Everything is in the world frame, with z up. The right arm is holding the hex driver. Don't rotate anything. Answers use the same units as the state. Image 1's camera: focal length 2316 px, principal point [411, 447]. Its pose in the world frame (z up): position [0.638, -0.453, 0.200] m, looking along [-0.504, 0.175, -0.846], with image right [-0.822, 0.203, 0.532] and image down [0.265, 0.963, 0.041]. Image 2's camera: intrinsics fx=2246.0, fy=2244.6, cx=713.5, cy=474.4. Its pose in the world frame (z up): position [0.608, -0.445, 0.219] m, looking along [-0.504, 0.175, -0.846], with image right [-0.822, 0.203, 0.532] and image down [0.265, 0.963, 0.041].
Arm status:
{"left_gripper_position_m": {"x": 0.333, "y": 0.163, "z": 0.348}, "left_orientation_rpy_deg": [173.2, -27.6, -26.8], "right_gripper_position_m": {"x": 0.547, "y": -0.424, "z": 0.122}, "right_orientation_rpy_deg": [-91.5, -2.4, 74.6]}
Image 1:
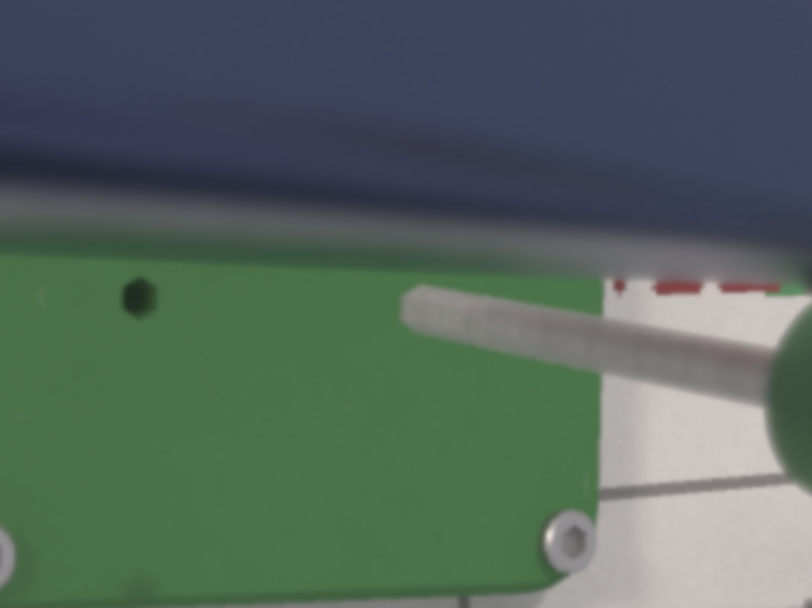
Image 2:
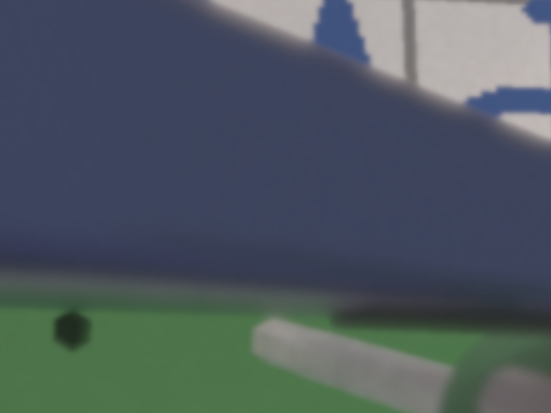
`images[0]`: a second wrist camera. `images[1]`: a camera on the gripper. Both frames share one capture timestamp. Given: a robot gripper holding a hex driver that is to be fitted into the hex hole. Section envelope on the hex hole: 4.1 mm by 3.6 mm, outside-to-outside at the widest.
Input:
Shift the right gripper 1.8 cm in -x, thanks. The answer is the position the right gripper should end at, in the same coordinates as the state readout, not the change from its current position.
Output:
{"x": 0.529, "y": -0.424, "z": 0.122}
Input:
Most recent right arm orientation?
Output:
[-91.5, -2.4, 74.6]
